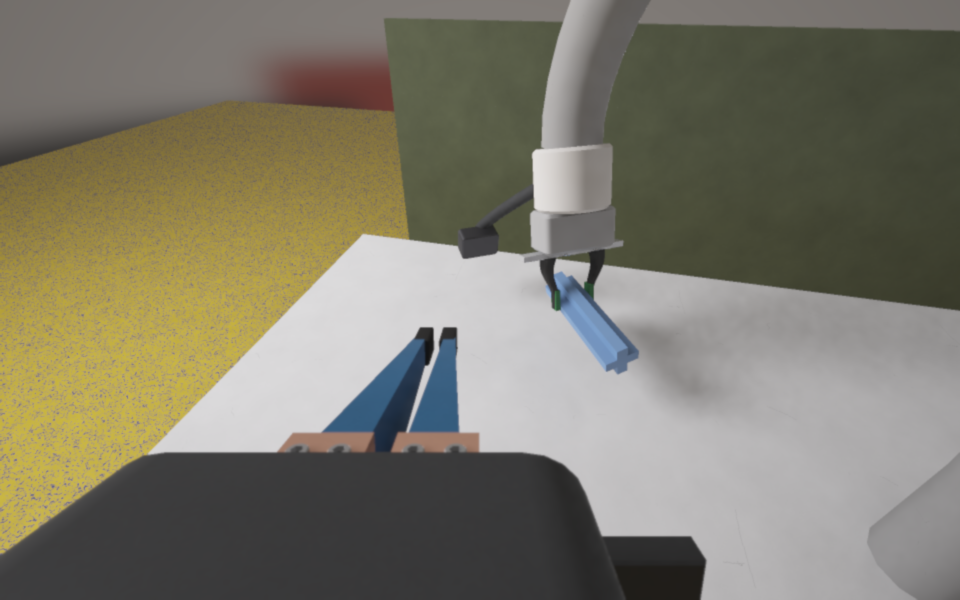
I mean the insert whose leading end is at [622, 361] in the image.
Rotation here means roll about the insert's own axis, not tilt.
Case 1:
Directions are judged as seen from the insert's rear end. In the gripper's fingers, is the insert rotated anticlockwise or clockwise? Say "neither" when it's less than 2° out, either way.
Clockwise
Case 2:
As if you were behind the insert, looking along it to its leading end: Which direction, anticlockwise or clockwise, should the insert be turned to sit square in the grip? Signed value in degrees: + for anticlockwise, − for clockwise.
15
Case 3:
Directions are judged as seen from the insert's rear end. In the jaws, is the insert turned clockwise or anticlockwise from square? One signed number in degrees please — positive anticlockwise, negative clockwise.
-15
